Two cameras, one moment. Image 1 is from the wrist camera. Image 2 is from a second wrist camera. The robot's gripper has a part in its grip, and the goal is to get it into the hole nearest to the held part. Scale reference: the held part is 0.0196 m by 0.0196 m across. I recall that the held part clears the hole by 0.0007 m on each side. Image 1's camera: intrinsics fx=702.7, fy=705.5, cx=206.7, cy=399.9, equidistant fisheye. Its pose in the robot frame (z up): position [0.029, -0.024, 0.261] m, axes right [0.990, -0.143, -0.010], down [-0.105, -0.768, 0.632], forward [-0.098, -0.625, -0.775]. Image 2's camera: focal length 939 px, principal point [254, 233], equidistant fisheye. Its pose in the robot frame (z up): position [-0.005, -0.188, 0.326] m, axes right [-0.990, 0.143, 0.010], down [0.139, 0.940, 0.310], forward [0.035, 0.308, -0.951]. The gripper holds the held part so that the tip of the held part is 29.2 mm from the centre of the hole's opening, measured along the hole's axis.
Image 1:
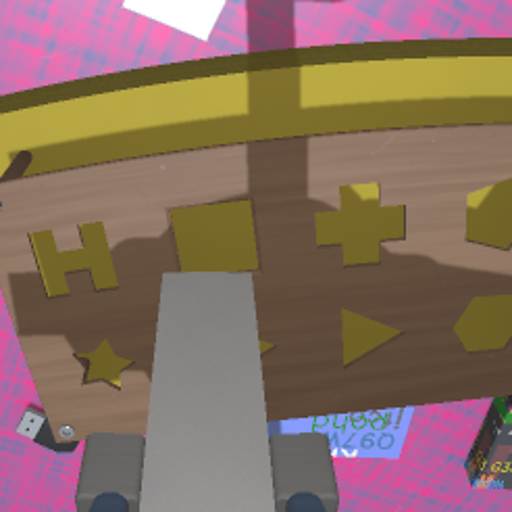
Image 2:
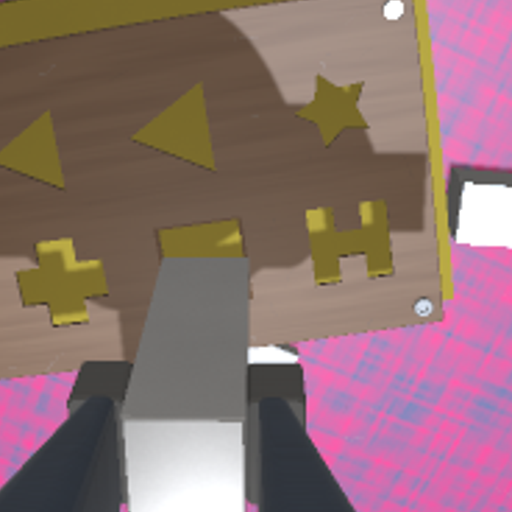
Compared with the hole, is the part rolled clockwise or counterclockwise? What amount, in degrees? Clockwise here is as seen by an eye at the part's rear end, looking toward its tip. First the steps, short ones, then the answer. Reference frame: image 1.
Across its tip, its midline runs from [166, 308] to [247, 308]
Matched to the hole, that would run from [167, 313] to [247, 303]
So it's rolled about 8° clockwise
Answer: clockwise, 8°

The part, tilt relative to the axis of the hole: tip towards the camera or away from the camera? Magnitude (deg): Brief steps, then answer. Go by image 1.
Tip at [207, 308]
50 mm back along its center line: [207, 461]
If it were straight, that would be at [204, 461]
The difference has a component of 0.4 px away from the camera
At about 4.14 px/mm, that's 0.4 / 4.14 = 0.1 mm
Its rear end leans asin(0.1 / 50) = 0° that way
Answer: 0°

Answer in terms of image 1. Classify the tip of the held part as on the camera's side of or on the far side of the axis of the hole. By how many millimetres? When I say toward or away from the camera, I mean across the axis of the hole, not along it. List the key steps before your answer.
Image 1: tip at [207, 308], hole at [215, 242]
Image 2: tip at [206, 297], hole at [204, 264]
Let g be the gap along the axis, d the offset away from image 1's camera, and s the offset to the right in image 1
s ≈ -1.8 mm
In image 1 it looks 15.2 mm out along the axis: 0.44 g + 0.9 d + 0.01 s = 15.2
In image 2 it looks 7.5 mm out along the axis: 0.34 g - 0.93 d + 0.12 s = 7.5
Solving: g = 29.5 mm, d = 2.5 mm
Answer: far side, 2.5 mm
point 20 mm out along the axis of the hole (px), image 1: [215, 279]
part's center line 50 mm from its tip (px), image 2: [193, 398]
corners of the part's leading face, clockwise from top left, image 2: [165, 259], [246, 259], [246, 333], [168, 333]
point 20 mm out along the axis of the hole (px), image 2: [200, 292]
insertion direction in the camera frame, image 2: [-0.01, -0.31, 0.95]
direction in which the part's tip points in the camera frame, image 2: [0.00, -0.31, 0.95]
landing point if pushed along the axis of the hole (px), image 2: [210, 254]
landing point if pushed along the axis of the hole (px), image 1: [208, 250]
